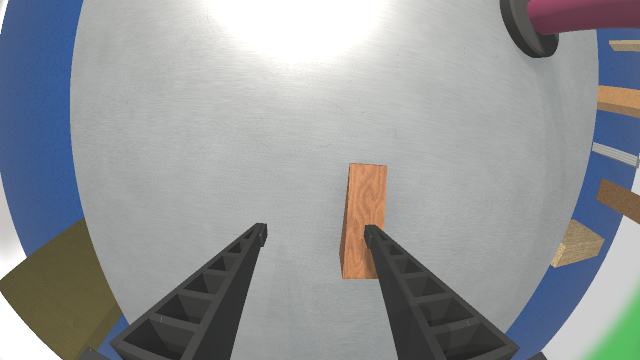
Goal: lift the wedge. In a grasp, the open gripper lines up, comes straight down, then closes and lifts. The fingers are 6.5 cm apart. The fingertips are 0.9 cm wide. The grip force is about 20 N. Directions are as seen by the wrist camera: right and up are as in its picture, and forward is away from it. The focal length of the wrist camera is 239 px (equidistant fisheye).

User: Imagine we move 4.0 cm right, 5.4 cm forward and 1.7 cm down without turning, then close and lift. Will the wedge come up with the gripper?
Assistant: Yes

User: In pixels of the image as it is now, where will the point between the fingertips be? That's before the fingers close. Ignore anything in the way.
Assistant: [360, 235]

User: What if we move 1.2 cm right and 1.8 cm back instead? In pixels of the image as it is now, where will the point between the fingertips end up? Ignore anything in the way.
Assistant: [335, 236]

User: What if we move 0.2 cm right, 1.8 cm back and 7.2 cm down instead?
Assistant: [318, 335]

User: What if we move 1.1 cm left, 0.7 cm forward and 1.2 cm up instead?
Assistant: [300, 211]

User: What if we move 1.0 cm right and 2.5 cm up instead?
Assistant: [330, 192]

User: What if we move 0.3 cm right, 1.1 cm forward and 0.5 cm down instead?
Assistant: [320, 234]

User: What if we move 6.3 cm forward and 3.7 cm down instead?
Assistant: [317, 253]

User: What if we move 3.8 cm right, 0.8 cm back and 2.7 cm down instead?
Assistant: [372, 271]
